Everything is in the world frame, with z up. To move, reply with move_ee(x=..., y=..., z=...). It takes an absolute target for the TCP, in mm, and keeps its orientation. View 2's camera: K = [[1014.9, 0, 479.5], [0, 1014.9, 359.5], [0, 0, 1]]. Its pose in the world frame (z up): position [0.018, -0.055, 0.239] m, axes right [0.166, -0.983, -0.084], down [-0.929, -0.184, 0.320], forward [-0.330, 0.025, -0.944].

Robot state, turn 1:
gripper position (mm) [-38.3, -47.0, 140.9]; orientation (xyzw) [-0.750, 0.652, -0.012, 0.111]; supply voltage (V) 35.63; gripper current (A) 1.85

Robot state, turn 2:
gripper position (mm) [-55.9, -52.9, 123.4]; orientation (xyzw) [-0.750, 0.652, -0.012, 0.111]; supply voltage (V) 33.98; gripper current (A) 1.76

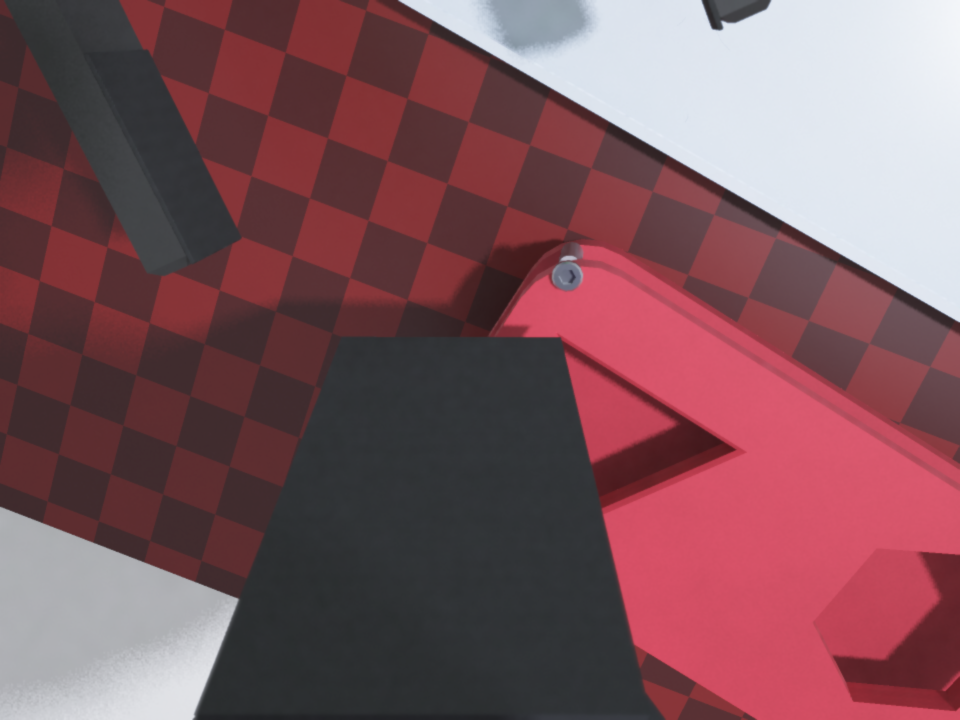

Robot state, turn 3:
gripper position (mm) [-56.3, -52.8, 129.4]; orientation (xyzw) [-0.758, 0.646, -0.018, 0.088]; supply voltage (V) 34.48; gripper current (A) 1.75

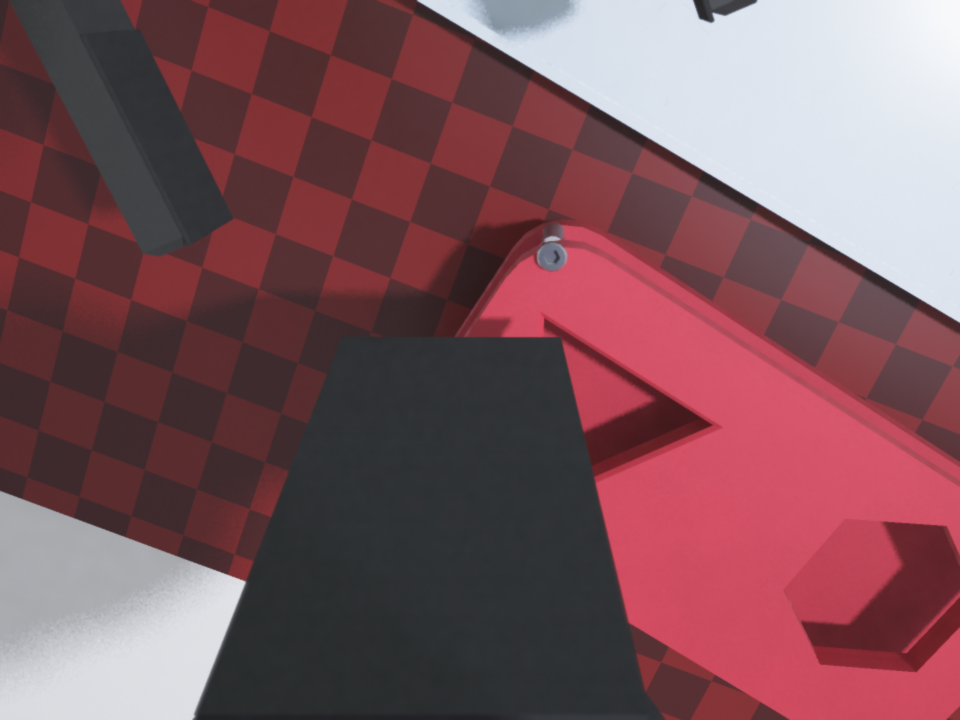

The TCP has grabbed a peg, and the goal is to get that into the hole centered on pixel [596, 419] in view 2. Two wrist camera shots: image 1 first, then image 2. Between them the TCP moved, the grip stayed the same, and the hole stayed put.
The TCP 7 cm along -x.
move_ee(x=-126.3, y=-52.8, z=129.4)

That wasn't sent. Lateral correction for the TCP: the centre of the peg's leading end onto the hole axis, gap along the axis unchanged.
move_ee(x=-63.7, y=-83.9, z=129.4)
